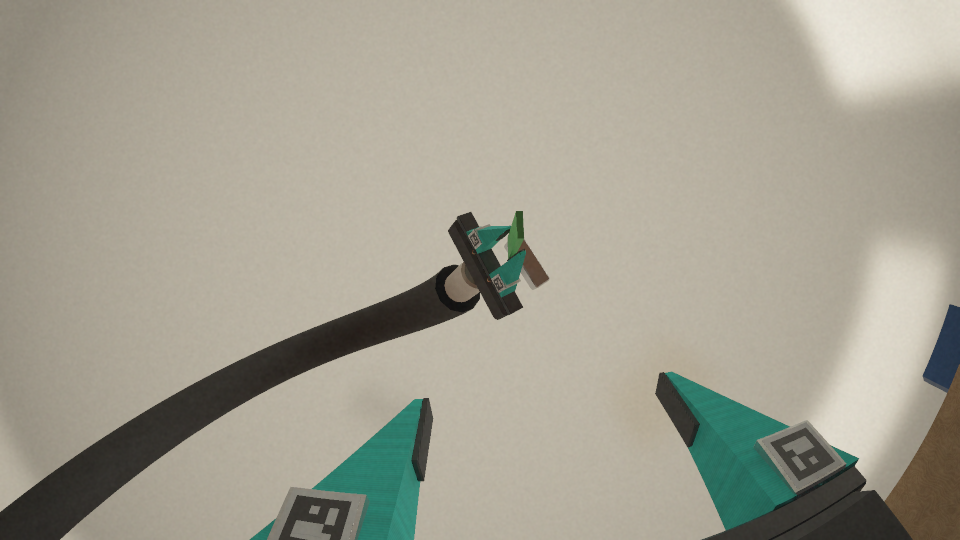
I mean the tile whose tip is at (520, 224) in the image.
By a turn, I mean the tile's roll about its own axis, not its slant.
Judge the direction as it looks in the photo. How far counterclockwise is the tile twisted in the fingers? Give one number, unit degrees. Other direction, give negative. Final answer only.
-27
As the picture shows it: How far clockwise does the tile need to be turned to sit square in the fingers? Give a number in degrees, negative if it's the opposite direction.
-27
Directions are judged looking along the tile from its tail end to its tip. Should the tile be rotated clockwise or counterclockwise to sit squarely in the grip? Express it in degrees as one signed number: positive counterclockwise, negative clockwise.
-27
